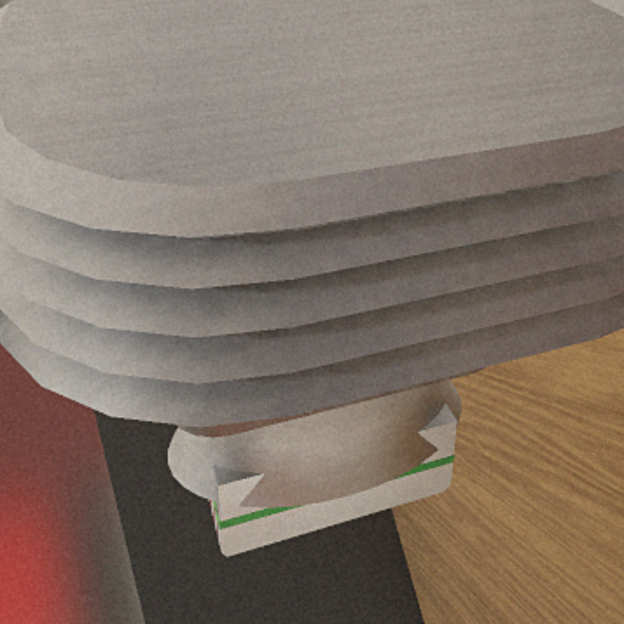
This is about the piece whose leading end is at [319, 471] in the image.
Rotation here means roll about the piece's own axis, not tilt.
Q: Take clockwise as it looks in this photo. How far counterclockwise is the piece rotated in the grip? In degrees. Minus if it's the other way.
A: +20
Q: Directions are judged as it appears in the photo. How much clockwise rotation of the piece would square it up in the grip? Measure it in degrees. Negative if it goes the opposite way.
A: +20
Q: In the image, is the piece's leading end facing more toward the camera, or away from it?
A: away
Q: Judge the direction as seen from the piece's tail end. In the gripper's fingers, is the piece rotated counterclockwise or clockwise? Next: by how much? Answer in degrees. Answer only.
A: counterclockwise, 20°
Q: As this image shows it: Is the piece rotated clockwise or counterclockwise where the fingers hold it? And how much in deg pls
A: counterclockwise, 20°
